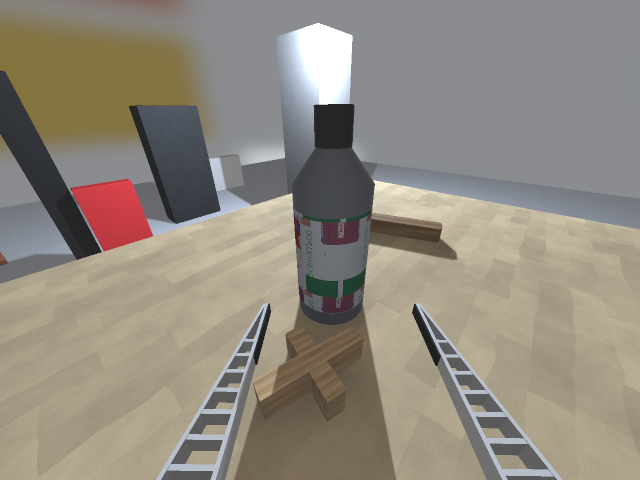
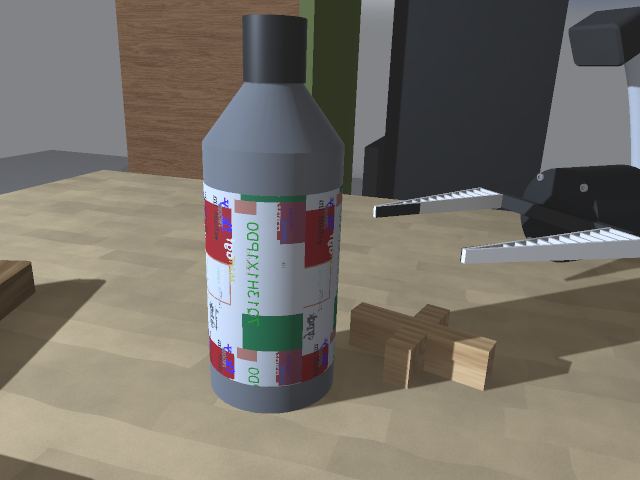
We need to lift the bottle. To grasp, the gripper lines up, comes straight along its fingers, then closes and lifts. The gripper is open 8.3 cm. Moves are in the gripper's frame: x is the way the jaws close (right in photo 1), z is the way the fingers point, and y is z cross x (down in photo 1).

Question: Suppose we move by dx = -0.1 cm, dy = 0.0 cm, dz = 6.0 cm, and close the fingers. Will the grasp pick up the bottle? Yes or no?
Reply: No

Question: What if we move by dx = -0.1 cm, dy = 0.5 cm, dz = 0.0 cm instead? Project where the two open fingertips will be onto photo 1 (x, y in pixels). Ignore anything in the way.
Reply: (269, 314) and (409, 314)

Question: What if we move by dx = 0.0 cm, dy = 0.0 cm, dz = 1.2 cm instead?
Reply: (274, 293) and (406, 293)

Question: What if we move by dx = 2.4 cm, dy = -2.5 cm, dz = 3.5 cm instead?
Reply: (312, 241) and (438, 241)

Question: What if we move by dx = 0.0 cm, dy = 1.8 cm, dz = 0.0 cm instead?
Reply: (273, 329) and (407, 329)

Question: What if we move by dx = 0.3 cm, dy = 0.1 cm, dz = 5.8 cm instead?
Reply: (288, 256) and (391, 256)

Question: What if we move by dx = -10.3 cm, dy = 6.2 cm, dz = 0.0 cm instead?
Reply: (138, 370) and (252, 371)

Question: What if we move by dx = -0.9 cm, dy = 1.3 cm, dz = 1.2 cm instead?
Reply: (262, 309) and (389, 309)

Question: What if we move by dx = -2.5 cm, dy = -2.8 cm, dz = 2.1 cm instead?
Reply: (231, 248) and (367, 248)
